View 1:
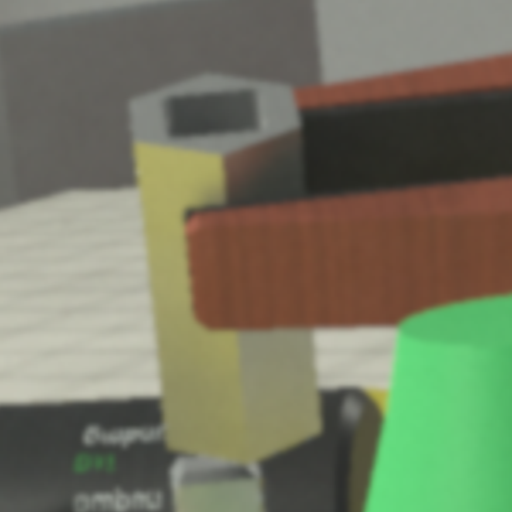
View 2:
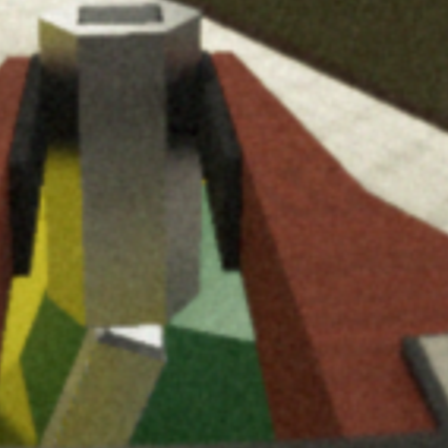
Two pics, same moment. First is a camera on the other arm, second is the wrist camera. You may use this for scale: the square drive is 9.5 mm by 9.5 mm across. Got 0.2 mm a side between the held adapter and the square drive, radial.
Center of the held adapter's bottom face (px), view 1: [240, 418]
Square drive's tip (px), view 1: [213, 461]
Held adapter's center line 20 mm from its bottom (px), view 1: [226, 256]
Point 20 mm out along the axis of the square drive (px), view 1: [194, 282]
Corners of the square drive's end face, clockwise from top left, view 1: [177, 457], [247, 450], [251, 465], [179, 473]
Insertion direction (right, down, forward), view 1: [0.08, 0.97, 0.23]
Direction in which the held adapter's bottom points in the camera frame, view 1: [0.04, 0.83, 0.56]
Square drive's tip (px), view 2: [134, 325]
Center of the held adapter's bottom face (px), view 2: [124, 297]
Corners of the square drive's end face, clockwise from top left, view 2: [106, 302], [161, 320], [164, 349], [106, 331]
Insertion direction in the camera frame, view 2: [-0.33, 0.93, 0.19]
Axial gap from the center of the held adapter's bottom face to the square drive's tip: 5.1 mm
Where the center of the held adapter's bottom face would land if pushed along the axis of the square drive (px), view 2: [110, 330]
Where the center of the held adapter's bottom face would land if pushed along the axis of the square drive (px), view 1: [245, 464]
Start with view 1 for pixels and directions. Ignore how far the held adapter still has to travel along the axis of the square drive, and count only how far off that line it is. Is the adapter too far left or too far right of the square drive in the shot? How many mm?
Right, 3.4 mm
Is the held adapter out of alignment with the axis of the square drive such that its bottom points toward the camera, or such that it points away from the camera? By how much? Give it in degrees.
21 deg away
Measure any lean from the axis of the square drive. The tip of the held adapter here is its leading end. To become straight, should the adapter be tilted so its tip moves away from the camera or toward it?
It should be tilted so its tip moves toward the camera.
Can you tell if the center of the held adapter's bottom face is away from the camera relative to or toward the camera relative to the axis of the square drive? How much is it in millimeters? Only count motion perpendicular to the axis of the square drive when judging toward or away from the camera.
3.3 mm toward
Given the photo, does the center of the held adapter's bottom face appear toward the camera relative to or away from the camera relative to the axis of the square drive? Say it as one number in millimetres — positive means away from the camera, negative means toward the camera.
-3.3
